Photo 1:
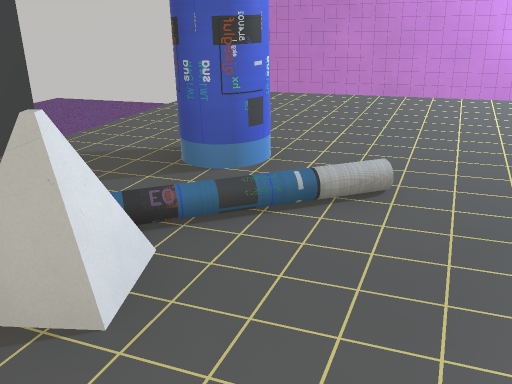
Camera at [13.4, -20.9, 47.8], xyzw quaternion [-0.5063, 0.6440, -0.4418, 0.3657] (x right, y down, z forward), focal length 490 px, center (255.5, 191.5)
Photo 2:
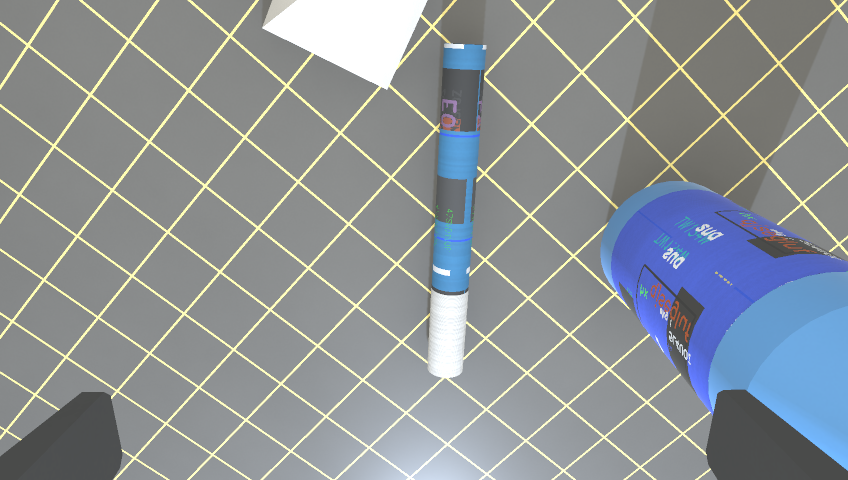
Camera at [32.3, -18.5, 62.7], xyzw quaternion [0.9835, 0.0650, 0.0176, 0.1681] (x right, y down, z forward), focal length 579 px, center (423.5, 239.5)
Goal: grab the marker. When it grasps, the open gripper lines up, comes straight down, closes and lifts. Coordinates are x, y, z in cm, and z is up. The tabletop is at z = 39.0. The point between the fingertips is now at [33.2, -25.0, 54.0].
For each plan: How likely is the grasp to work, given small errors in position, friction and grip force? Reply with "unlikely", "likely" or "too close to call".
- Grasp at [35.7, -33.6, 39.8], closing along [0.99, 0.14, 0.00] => unlikely
